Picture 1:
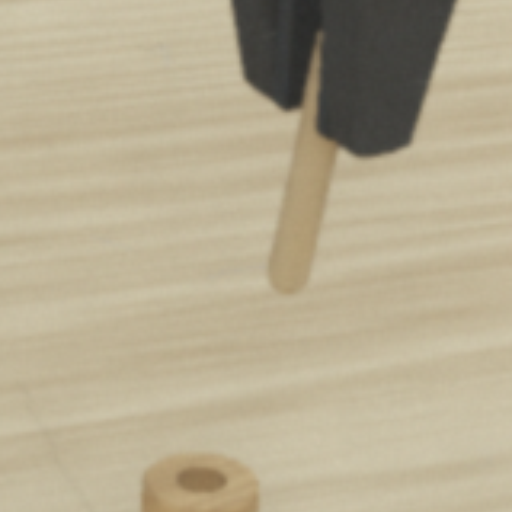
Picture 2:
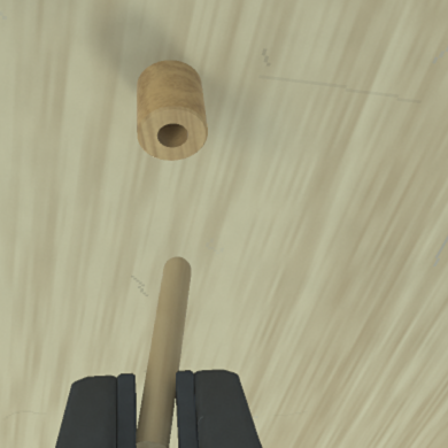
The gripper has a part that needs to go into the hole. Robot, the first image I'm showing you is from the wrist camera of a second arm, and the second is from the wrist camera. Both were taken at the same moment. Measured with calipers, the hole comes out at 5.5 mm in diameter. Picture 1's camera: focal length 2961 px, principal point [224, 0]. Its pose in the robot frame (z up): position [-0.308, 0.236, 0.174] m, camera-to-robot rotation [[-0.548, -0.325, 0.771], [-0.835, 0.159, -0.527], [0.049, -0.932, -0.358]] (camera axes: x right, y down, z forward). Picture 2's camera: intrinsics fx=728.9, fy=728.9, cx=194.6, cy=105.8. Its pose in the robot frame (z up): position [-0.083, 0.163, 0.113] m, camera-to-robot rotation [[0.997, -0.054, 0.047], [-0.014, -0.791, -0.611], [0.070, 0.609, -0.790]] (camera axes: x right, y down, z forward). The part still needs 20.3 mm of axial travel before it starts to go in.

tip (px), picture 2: [179, 259]

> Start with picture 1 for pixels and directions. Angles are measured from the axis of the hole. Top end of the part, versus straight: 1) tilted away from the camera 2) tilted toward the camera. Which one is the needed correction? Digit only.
1

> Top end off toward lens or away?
toward
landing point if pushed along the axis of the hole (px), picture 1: [273, 459]
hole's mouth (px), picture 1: [201, 479]

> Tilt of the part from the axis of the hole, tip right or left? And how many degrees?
left, 7 degrees

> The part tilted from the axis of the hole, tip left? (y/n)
yes
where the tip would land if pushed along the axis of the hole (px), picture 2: [173, 174]
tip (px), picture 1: [284, 290]
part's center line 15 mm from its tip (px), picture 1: [311, 170]
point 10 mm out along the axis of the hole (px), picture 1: [205, 396]
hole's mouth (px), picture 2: [172, 135]
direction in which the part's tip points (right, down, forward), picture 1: [-0.17, 0.87, 0.46]
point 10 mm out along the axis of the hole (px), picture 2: [175, 174]
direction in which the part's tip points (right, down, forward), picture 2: [0.10, -0.64, 0.76]

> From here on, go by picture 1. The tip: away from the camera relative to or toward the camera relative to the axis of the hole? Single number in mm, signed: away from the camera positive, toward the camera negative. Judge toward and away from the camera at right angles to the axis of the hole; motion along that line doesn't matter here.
5

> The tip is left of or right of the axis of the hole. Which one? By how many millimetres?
right, 8 mm

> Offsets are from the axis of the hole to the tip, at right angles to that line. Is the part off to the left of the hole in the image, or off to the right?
It's off to the right.
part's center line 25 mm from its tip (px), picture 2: [157, 407]
